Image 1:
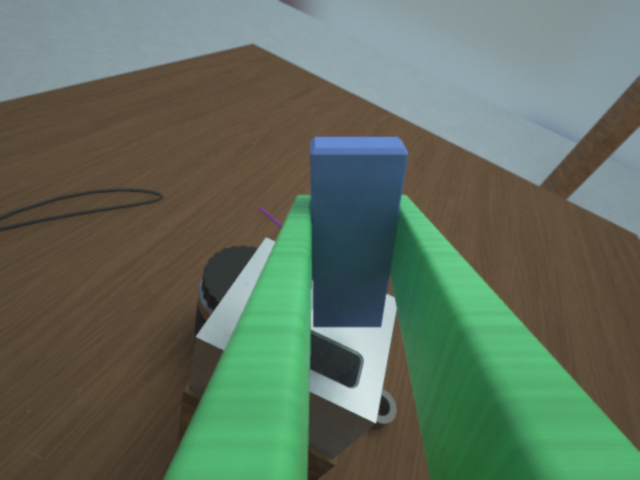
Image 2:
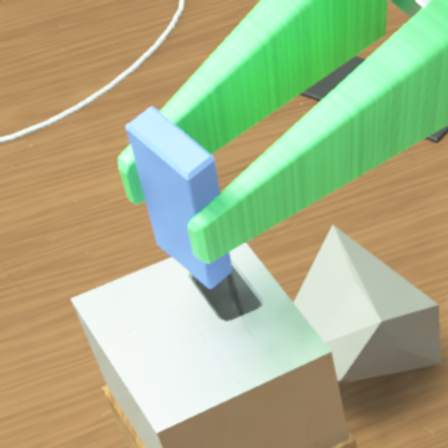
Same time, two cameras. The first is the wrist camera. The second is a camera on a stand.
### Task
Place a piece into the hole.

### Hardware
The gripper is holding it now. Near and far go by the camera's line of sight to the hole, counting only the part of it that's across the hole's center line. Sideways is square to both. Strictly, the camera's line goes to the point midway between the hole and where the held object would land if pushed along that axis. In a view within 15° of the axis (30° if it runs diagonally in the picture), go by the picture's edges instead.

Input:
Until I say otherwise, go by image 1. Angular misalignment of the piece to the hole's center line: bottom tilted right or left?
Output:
right
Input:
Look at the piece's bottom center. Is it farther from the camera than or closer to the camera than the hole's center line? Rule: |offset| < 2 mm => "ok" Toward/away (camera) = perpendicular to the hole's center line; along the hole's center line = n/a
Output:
farther
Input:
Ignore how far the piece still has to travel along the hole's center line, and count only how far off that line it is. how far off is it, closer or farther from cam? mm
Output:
farther, 5.6 mm
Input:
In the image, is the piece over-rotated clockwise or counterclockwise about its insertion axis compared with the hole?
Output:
counterclockwise
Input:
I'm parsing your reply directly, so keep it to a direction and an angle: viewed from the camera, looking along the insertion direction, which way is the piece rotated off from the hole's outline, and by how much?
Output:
counterclockwise 16.9°
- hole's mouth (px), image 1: (325, 355)
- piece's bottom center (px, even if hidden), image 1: (346, 318)
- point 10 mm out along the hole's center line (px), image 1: (336, 340)
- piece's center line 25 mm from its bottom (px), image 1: (350, 254)
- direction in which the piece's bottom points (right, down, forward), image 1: [0.00, 0.81, 0.58]
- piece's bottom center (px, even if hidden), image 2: (195, 258)
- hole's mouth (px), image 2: (225, 288)
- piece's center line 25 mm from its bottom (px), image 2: (184, 209)
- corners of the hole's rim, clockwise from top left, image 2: (188, 272), (226, 256), (263, 304), (224, 321)
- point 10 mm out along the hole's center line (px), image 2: (218, 261)
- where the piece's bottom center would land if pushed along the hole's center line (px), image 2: (206, 295)
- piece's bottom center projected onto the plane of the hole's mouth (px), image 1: (331, 341)
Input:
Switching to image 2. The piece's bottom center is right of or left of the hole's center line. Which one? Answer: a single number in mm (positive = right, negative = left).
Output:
-5.6
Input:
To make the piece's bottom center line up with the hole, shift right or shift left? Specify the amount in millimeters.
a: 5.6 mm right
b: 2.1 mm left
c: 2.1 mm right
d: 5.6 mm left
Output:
a
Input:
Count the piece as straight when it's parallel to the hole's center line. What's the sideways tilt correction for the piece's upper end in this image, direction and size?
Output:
Left, 2.5°
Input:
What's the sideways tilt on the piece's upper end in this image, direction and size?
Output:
Right, 2.5°
